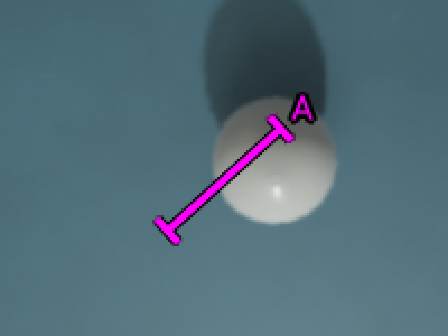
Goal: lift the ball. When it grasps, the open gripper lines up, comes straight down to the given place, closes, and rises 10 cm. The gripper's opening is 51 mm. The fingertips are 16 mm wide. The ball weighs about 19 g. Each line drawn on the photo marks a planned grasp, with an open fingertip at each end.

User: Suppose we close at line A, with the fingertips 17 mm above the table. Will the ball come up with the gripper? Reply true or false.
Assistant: false
